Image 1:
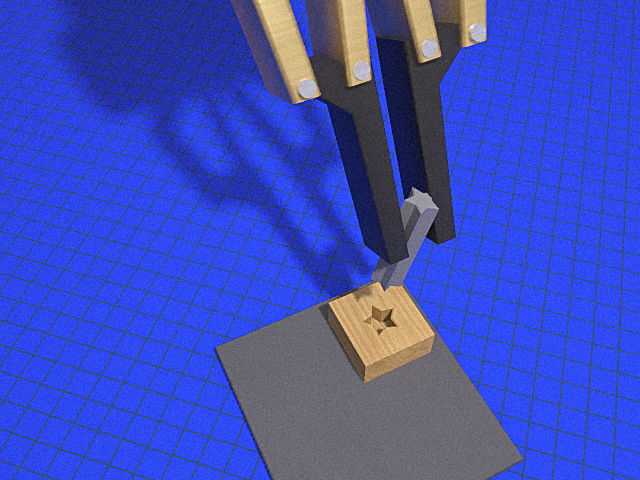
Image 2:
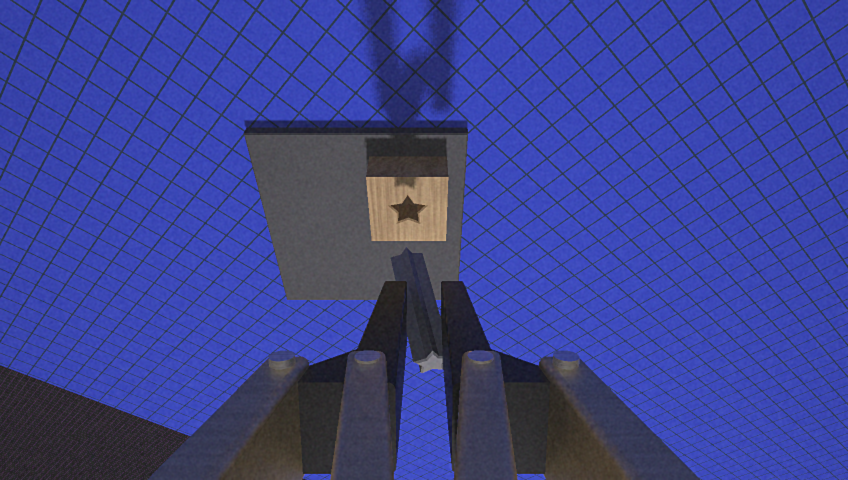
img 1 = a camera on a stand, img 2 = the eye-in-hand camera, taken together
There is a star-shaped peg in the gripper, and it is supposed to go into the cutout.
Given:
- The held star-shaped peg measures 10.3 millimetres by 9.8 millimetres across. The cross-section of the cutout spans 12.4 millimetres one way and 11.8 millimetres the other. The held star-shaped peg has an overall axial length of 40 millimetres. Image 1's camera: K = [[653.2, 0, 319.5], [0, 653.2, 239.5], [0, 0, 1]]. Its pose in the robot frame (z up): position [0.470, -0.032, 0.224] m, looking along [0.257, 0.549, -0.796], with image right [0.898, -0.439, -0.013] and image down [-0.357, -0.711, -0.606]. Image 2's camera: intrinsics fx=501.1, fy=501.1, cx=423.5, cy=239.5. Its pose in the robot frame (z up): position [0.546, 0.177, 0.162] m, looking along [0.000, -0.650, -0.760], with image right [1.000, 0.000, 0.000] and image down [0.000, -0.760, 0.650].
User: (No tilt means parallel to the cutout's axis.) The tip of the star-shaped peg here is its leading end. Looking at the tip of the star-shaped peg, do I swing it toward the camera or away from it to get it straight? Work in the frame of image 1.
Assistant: Away
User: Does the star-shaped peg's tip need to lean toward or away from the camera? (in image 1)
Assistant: It needs to lean away from the camera.
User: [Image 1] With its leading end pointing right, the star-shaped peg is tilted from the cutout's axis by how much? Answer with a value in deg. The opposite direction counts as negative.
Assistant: -11
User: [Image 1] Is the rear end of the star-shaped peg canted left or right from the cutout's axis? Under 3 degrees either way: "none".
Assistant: right
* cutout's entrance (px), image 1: (380, 318)
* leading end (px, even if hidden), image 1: (385, 279)
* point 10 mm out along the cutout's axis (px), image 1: (382, 303)
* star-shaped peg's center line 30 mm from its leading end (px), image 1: (412, 221)
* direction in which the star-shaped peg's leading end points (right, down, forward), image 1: [-0.19, 0.62, 0.76]
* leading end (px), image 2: (406, 257)
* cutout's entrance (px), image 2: (408, 210)
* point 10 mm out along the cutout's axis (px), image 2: (407, 228)
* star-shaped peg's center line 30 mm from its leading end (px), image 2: (425, 333)
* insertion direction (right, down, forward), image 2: [0.00, -0.65, 0.76]
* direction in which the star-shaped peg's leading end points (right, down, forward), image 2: [-0.20, -0.68, 0.71]
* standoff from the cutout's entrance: 25.1 mm
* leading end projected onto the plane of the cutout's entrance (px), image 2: (408, 210)
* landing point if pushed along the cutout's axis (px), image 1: (380, 318)
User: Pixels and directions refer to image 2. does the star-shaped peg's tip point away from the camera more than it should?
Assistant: no
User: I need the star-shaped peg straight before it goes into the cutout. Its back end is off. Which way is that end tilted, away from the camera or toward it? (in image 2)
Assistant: Away from the camera.
